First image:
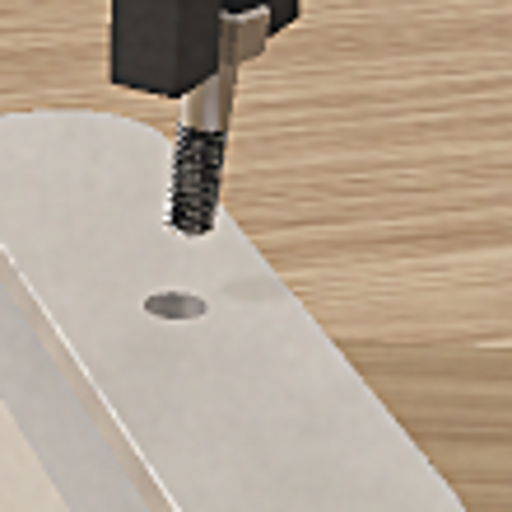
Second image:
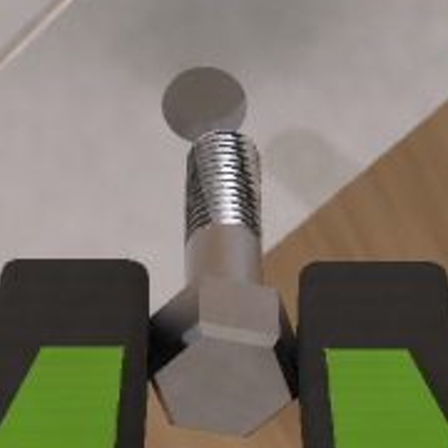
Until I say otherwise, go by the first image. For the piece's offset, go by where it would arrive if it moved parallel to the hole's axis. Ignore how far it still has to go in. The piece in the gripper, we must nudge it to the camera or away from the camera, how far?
To the camera, 1 mm.

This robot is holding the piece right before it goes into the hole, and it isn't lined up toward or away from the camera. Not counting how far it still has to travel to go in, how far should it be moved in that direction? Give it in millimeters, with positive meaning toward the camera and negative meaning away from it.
+1 mm

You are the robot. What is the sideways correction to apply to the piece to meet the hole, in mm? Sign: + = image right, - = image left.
-1 mm

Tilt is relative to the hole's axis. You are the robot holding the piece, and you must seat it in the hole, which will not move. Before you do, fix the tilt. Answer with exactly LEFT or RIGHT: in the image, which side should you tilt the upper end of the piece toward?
LEFT

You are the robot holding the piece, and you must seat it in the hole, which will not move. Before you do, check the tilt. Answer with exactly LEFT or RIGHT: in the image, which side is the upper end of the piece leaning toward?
RIGHT

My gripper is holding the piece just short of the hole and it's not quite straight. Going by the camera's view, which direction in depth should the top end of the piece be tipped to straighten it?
Away from the camera

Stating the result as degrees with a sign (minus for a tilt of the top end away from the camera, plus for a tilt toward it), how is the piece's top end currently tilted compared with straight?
+2.7°

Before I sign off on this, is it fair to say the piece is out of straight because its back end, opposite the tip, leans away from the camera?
No
